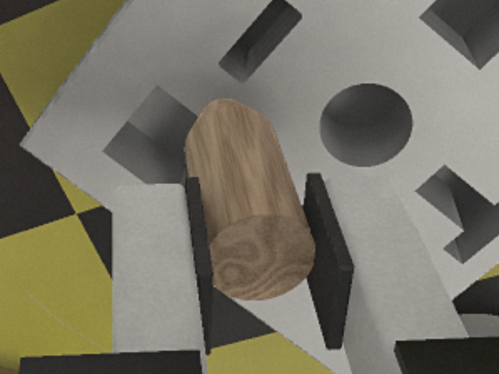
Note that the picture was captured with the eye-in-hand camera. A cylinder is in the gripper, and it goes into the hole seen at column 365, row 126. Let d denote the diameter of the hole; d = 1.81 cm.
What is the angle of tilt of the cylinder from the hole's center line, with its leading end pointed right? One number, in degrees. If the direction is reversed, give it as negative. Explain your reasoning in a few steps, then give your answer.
Leading end at [223, 119]
30 mm back along its center line: [246, 207]
If it were straight, that would be at [209, 190]
The difference has a component of 36.1 px right
At about 5.93 px/mm, that's 36.1 / 5.93 = 6.1 mm
Its tail end leans asin(6.1 / 30) = 12° that way, so its leading end points left
Final answer: -12

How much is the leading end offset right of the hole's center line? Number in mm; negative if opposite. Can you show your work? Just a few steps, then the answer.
Leading end at [223, 119], hole at [365, 126]
Gap along the axis ≈ 3.2 mm
Pushed straight in, it lands at [224, 112]
Its miss has a component of 141.1 px left
Scale that way ≈ 5.06 px/mm
Offset = 141.1 / 5.06 = 27.9 mm
Final answer: -27.9

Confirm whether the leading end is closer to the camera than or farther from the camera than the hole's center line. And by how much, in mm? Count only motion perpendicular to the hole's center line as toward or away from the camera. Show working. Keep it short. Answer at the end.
Leading end at [223, 119], hole at [365, 126]
Gap along the axis ≈ 3.2 mm
Pushed straight in, it lands at [224, 112]
Its miss has a component of 14.5 px closer to the camera
Scale that way ≈ 4.61 px/mm
Offset = 14.5 / 4.61 = 3.1 mm
Final answer: 3.1 mm closer

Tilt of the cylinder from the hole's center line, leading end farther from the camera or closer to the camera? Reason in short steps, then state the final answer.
If it were straight, the cylinder would be seen about 24° from end-on
It's seen about 31° from end-on
Its tail end leans 31 - 24 = 7° farther from the camera, so its leading end points closer to the camera
Final answer: Closer

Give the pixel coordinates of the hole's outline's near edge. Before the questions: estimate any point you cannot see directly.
[367, 83]

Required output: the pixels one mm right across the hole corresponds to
5.2

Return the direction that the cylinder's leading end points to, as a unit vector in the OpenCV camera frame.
[-0.07, -0.58, 0.81]
